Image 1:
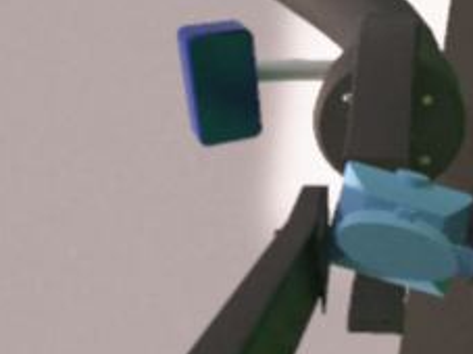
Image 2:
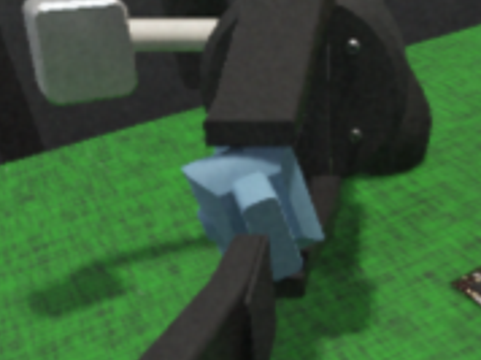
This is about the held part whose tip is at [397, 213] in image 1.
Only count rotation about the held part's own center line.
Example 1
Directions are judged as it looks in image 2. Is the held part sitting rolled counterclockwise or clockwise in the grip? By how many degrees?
Counterclockwise, 16 deg

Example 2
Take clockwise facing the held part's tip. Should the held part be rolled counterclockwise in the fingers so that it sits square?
No

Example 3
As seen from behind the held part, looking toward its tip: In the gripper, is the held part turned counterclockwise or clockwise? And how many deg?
Clockwise, 16 deg

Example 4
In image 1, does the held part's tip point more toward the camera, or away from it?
Away
